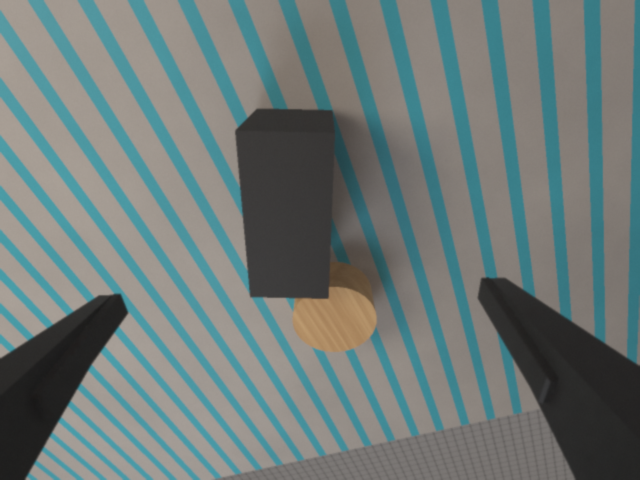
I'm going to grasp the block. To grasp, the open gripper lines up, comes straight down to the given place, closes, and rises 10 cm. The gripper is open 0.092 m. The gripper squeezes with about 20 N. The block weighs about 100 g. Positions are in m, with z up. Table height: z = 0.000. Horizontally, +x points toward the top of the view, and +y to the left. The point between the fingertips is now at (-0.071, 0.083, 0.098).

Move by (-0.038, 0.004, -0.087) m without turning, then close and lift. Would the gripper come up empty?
No

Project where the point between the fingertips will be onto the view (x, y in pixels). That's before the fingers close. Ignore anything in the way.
(302, 251)

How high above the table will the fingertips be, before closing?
0.011 m

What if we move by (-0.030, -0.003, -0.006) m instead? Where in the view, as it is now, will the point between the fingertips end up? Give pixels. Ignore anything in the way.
(313, 359)

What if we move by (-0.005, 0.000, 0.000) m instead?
(299, 309)
